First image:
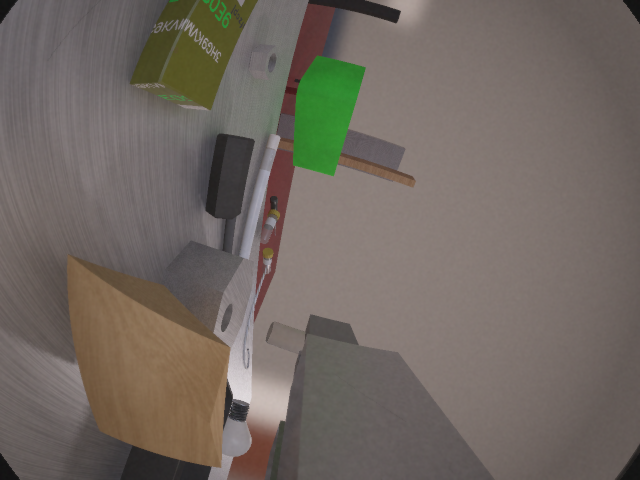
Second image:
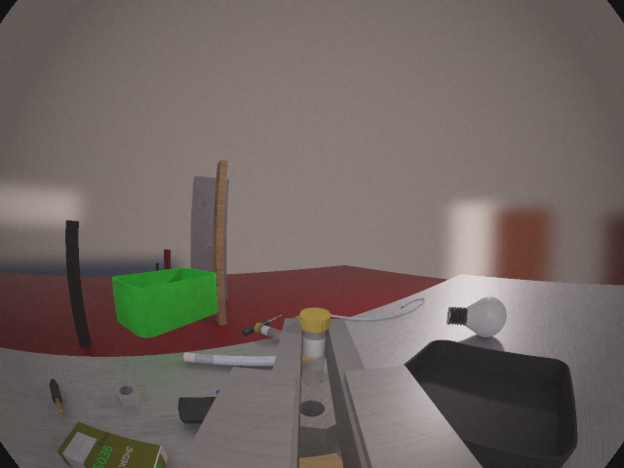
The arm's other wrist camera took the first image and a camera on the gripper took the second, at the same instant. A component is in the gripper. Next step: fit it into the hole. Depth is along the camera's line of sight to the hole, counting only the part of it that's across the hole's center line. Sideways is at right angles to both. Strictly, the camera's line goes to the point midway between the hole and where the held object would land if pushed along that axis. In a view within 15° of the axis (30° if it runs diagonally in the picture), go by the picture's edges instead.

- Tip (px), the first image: [269, 331]
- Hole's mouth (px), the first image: [227, 317]
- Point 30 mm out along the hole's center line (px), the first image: [284, 336]
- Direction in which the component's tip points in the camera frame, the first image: [-0.96, -0.28, 0.09]
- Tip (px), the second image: [312, 379]
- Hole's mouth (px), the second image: [311, 408]
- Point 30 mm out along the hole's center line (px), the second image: [312, 368]
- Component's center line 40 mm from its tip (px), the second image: [315, 316]
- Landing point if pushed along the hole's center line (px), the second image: [311, 408]
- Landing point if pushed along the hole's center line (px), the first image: [227, 317]
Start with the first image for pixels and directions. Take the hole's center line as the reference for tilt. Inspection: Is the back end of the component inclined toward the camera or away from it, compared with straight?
The back end is inclined 5.6° toward the camera.
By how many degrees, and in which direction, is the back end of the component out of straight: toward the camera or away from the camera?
5.6°, toward the camera
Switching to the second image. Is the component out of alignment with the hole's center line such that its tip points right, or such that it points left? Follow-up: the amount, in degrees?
Left, 0.8°
